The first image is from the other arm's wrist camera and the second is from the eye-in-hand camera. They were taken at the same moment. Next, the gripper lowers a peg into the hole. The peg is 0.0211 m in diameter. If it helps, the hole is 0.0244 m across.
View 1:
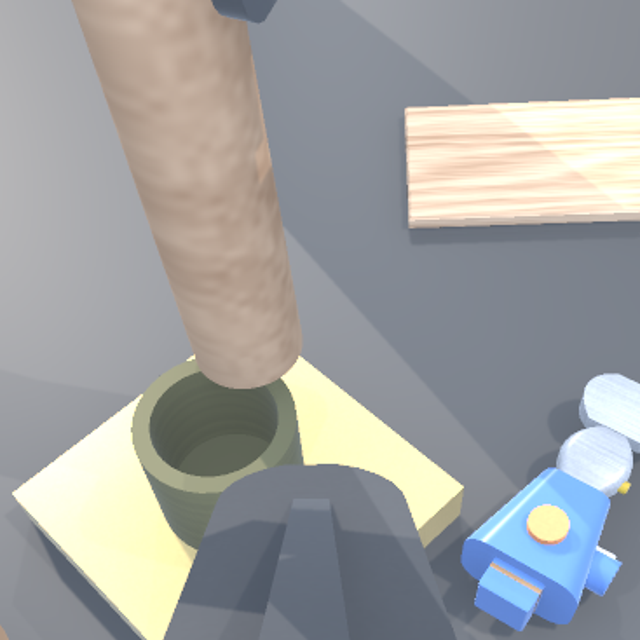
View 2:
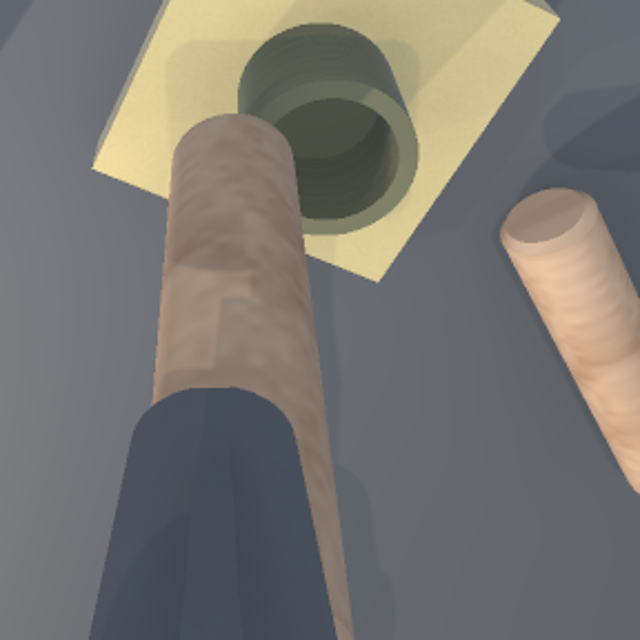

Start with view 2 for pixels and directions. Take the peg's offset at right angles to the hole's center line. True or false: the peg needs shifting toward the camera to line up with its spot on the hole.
False
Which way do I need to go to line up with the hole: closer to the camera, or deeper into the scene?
Deeper into the scene.
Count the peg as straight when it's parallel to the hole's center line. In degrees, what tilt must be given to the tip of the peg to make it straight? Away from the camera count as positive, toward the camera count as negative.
+2°
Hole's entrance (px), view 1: (213, 421)
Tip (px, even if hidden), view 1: (250, 351)
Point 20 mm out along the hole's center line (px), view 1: (193, 352)
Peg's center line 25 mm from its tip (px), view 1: (225, 256)
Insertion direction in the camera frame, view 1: [0.06, 0.47, 0.88]
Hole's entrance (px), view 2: (329, 161)
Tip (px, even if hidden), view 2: (232, 161)
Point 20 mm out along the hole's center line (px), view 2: (342, 224)
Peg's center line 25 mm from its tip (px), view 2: (234, 248)
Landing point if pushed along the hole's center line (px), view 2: (232, 159)
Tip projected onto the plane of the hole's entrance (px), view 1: (250, 353)
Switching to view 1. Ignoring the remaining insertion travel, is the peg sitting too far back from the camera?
Yes.
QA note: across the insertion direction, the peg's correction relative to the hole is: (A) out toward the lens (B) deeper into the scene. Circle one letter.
A
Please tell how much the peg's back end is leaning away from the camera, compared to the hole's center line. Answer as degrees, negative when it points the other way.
1
